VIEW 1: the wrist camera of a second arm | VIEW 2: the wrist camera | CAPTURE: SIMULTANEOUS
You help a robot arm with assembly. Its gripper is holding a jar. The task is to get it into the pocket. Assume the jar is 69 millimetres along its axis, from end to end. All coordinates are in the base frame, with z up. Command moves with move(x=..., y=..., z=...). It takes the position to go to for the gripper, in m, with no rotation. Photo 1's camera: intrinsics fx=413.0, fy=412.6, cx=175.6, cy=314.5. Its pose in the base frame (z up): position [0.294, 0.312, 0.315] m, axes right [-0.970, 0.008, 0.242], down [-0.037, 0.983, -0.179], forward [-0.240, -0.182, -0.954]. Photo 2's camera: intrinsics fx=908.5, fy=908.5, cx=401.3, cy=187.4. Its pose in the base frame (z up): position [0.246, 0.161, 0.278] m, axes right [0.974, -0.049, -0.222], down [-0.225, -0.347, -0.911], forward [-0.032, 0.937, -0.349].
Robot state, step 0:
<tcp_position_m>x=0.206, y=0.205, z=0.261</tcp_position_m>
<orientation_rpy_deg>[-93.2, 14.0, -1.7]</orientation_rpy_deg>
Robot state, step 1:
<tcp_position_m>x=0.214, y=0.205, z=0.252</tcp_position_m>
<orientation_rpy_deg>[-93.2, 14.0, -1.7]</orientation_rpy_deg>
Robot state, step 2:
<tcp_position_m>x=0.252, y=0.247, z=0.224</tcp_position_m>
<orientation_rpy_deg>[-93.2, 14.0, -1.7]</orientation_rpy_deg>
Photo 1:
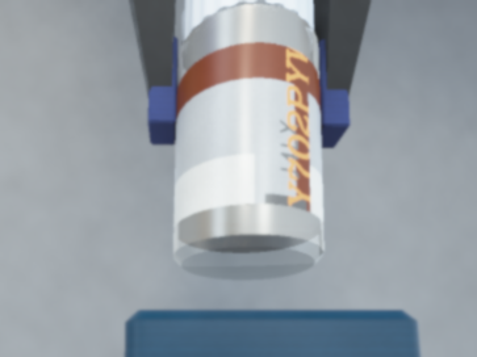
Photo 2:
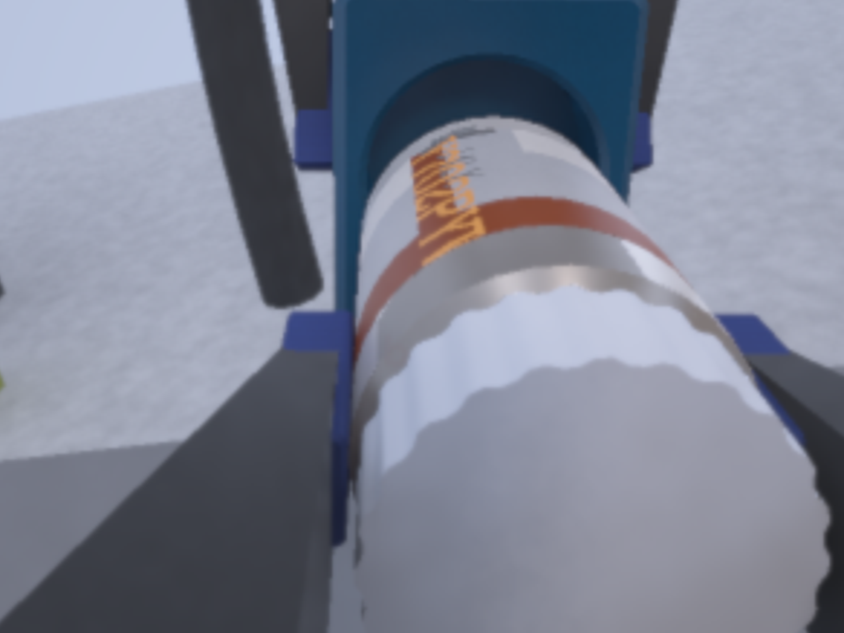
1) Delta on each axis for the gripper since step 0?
x=0.046, y=0.042, z=-0.037
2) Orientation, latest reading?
[-93.2, 14.0, -1.7]
